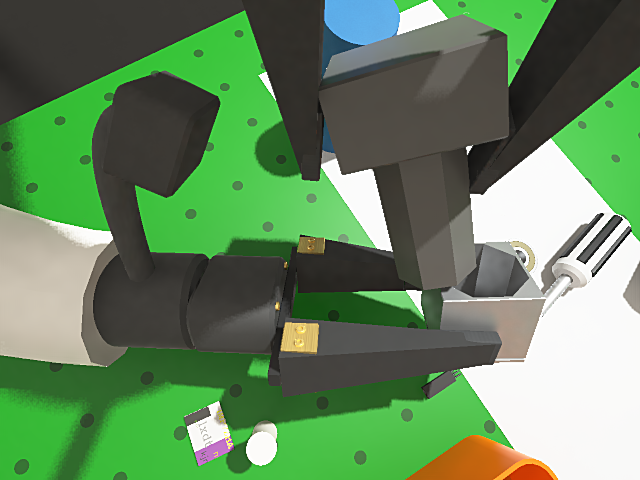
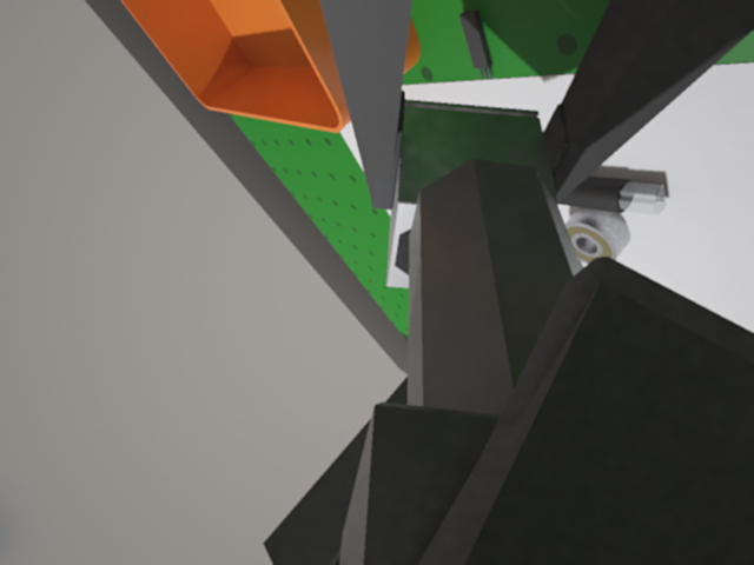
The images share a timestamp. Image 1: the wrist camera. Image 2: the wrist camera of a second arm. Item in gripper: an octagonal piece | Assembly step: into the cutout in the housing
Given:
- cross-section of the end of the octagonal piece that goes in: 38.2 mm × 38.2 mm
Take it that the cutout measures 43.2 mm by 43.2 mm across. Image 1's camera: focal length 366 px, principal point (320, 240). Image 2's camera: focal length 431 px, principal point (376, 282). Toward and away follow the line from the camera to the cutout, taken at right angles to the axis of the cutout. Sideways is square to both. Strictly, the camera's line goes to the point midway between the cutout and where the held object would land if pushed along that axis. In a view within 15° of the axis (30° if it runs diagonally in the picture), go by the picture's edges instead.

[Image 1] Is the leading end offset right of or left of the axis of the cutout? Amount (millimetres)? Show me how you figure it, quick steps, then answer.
Leading end at (434, 263), cutout at (479, 268)
Gap along the axis ≈ 4.0 mm
Pushed straight in, it lands at (433, 269)
Its miss has a component of 44.6 px left
Scale that way ≈ 2.02 px/mm
Offset = 44.6 / 2.02 = 22.1 mm
Final answer: left, 22.1 mm
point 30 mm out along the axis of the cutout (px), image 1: (488, 219)
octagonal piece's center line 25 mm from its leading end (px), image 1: (428, 225)
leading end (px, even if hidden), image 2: (481, 220)
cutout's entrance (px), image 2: (461, 256)
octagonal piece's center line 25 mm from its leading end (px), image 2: (492, 285)
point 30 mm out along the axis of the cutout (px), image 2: (465, 338)
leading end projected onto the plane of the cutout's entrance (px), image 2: (480, 210)
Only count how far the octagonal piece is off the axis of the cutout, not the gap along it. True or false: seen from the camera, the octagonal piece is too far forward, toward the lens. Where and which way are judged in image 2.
True
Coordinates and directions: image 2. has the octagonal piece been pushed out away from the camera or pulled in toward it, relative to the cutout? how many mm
pulled in toward the camera, 22.2 mm
